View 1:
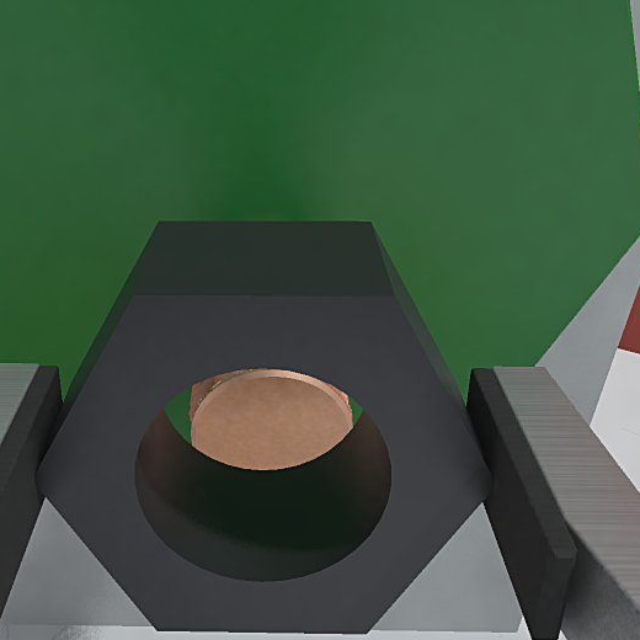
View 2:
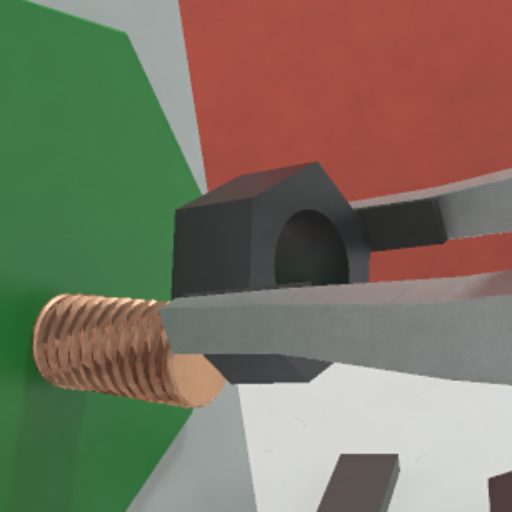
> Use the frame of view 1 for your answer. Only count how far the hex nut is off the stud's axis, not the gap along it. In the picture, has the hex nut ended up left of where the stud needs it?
Yes
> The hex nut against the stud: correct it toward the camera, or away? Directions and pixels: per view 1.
away
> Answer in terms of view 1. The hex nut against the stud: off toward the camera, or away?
toward the camera
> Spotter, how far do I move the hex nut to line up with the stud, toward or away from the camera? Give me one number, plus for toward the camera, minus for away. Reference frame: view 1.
-20.6 mm
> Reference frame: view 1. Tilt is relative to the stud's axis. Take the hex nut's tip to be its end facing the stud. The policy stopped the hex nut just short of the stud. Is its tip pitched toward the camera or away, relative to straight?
Its tip is pitched away from the camera.
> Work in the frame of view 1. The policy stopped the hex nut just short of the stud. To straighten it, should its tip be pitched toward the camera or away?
Its tip should be pitched toward the camera.
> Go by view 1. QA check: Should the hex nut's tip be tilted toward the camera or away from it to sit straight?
The tip should be tilted 9° toward the camera.
